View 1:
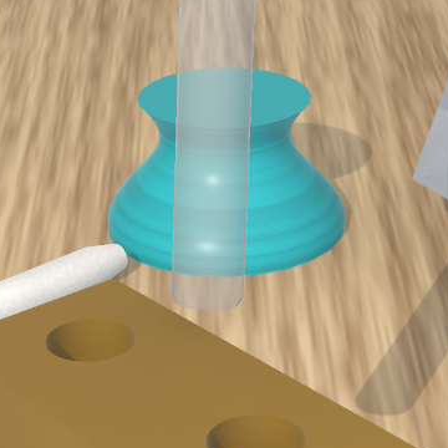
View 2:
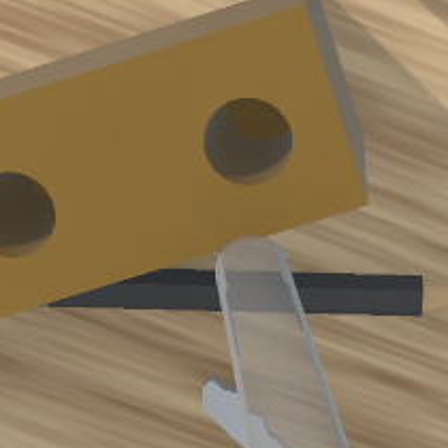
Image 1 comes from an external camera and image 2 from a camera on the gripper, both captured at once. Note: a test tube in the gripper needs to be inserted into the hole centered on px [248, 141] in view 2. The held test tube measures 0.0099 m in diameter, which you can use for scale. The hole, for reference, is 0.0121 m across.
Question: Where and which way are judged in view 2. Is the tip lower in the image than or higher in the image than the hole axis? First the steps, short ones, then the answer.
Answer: Tip at [250, 266], hole at [248, 141]
Gap along the axis ≈ 2.0 mm
Pushed straight in, it lands at [251, 262]
Its miss has a component of 120.7 px toward the bottom of the picture
Scale that way ≈ 7.1 px/mm
Offset = 120.7 / 7.1 = 17.0 mm
Answer: lower
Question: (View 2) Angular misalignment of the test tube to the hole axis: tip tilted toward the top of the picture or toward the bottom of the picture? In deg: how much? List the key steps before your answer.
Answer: Tip at [250, 266]
30 mm back along its center line: [277, 367]
If it were straight, that would be at [232, 339]
The difference has a component of 30.9 px toward the bottom of the picture
At about 8.29 px/mm, that's 30.9 / 8.29 = 3.7 mm
Its back end leans asin(3.7 / 30) = 7° that way, so its tip points toward the top of the picture
Answer: 7° up
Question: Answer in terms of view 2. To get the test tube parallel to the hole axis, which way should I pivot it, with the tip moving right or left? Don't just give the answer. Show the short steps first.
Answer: Tip at [250, 266]
30 mm back along its center line: [277, 367]
If it were straight, that would be at [232, 339]
The difference has a component of 44.0 px right
At about 8.71 px/mm, that's 44.0 / 8.71 = 5.1 mm
Its back end leans asin(5.1 / 30) = 10° that way, so its tip points left
Answer: right
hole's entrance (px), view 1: [90, 339]
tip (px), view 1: [207, 301]
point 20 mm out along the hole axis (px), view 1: [82, 203]
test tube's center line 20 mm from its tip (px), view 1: [212, 158]
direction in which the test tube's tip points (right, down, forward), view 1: [-0.04, 0.97, 0.24]
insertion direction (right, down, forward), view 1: [0.01, 0.90, 0.43]
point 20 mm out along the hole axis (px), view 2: [236, 172]
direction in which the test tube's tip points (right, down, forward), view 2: [-0.18, -0.31, 0.93]
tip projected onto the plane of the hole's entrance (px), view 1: [207, 314]
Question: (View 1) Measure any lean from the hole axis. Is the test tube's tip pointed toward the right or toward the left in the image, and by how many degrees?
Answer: Toward the left, 4°
